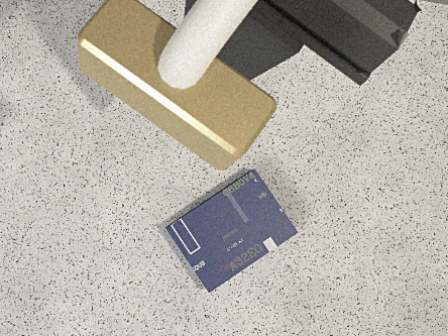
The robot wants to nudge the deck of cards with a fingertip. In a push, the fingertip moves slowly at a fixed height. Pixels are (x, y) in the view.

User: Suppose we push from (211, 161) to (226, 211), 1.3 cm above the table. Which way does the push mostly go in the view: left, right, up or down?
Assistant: down

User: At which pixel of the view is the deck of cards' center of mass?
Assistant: (230, 229)

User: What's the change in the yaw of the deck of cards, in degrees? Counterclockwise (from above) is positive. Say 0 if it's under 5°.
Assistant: 0
